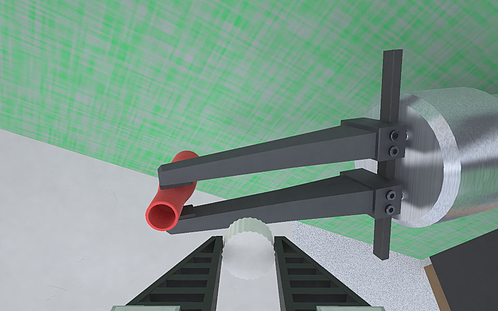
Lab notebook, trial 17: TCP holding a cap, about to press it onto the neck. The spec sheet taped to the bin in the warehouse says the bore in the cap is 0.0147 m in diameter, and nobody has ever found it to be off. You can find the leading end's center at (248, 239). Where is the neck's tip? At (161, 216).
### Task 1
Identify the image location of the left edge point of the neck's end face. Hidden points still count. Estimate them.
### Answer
(145, 214)

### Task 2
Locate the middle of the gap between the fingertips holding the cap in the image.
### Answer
(248, 242)

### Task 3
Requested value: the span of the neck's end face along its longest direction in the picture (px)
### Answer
33

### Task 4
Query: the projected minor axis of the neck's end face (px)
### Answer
30

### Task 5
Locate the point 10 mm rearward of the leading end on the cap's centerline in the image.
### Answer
(248, 253)

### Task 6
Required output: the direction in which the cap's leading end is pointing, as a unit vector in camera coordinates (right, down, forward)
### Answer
[0.00, -0.21, 0.98]

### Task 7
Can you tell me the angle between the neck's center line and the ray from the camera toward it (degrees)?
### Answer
28

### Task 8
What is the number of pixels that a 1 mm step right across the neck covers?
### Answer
2.5

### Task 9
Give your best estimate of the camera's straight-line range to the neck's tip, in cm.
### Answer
13.1 cm

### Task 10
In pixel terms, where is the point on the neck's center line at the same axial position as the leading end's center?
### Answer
(158, 223)

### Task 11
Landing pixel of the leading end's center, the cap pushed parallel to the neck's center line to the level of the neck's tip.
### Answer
(247, 232)

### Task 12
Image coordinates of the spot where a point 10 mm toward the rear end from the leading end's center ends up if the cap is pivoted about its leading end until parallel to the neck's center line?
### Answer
(250, 254)

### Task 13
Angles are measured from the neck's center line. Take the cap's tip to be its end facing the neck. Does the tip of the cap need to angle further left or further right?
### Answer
Further left

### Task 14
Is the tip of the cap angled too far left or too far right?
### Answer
Too far right

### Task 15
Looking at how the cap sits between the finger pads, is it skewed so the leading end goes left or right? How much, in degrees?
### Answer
0°

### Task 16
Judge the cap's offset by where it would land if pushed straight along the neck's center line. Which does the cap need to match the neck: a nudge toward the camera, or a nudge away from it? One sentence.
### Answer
It needs a nudge toward the camera.

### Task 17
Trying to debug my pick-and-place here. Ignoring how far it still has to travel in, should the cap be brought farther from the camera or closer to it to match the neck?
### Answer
Closer

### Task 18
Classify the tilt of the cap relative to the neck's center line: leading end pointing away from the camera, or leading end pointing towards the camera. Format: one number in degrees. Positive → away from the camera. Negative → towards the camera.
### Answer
2
